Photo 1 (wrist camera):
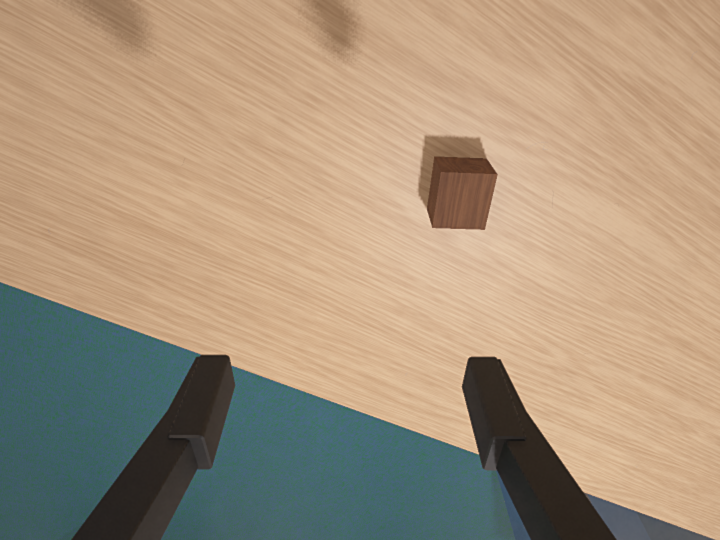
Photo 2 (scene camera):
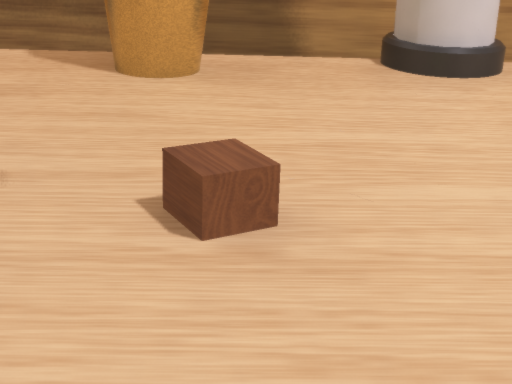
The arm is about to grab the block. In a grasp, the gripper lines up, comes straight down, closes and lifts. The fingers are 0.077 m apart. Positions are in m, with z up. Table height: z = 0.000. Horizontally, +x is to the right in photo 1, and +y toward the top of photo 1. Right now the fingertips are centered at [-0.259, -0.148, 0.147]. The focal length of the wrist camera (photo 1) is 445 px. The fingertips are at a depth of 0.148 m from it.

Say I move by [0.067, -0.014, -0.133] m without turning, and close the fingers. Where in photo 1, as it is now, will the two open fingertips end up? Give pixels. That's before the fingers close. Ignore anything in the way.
[398, 219] and [526, 221]

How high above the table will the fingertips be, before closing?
0.014 m

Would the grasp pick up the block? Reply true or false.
true

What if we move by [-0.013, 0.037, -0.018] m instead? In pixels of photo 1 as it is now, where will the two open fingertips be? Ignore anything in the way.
[187, 247] and [427, 250]

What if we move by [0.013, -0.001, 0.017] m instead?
[262, 413] and [516, 415]

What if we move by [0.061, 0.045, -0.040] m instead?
[411, 192] and [628, 195]

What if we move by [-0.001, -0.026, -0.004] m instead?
[243, 412] and [449, 413]

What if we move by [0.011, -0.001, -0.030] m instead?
[279, 314] and [476, 316]

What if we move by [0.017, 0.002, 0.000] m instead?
[283, 366] and [515, 367]

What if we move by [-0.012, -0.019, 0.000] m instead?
[208, 408] and [424, 409]
